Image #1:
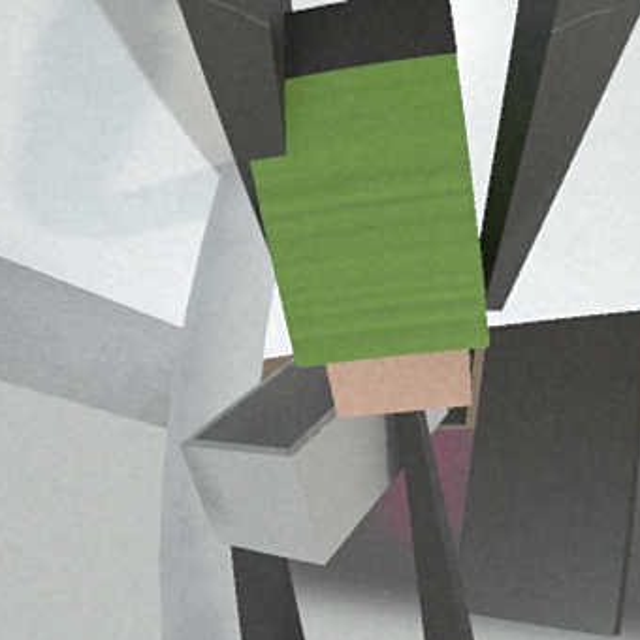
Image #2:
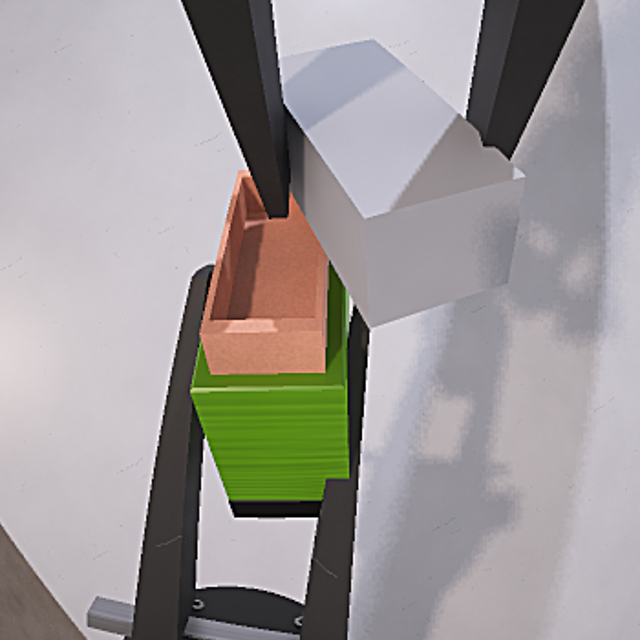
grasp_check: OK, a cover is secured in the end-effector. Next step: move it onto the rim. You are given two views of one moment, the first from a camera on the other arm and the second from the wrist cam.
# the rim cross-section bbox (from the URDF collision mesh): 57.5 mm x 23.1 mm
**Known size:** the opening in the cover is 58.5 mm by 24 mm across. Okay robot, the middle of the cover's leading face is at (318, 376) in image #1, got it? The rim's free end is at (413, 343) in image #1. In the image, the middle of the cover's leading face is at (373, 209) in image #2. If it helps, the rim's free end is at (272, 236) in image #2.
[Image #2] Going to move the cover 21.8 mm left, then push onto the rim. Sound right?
Not yet. Swing the cover's back end 2.3° away from the camera, pivoting on its leading end. Twist it 21.6° clockwise, as seen from its back end. Then make that move, and push it straight on.
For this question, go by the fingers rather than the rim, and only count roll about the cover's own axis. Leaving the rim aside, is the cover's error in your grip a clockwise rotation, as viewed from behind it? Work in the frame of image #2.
No
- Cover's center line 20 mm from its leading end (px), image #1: (338, 454)
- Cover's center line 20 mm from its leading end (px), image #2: (370, 128)
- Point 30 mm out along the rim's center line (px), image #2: (258, 113)
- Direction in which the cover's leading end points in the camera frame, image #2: [0.01, 0.62, 0.78]
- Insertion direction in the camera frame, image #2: [-0.02, 0.66, 0.75]
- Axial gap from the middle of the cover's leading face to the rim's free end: 5.8 mm
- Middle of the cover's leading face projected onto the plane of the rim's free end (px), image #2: (372, 230)
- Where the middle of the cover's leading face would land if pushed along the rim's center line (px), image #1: (313, 352)
